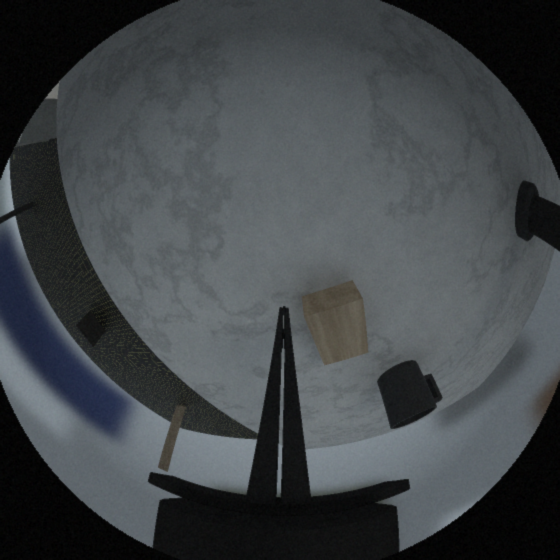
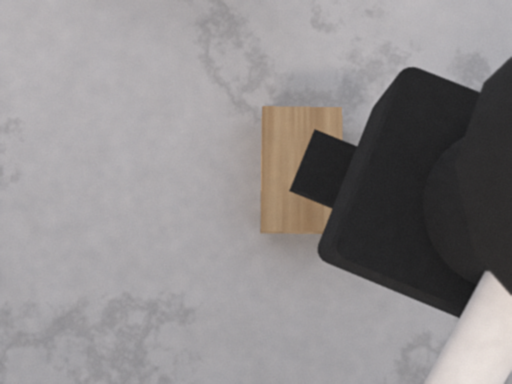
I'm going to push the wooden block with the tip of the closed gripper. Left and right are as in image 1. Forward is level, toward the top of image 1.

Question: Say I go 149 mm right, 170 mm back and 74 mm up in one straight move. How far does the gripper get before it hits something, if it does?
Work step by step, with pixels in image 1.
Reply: Path of the gripper's tip: (283, 313) to (389, 434)
Height above the table: 19 mm to 93 mm
Nothing is in the way.
Answer: All the way
